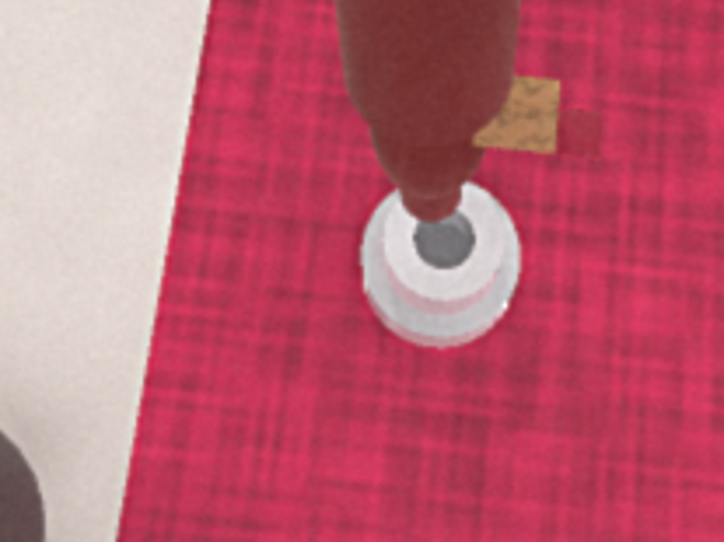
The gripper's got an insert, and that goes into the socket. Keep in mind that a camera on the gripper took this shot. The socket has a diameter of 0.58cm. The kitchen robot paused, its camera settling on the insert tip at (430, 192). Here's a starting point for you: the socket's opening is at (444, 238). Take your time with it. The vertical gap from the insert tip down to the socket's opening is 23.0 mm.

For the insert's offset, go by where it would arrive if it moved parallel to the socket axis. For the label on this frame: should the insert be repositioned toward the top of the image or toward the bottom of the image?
Top
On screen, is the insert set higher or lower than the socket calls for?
lower
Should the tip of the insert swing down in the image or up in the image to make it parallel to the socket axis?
Up
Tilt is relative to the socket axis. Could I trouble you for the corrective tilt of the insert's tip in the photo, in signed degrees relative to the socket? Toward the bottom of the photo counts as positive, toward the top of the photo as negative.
-3.9°
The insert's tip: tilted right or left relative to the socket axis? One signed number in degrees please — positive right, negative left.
2.5
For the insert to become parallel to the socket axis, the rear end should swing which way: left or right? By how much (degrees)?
2.5° right
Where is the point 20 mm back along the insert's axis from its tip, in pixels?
(429, 99)
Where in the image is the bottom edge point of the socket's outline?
(444, 269)
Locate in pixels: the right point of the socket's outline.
(475, 238)
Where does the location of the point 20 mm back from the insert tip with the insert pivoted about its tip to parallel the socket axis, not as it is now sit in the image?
(441, 117)
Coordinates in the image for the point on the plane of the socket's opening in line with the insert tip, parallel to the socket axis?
(421, 259)
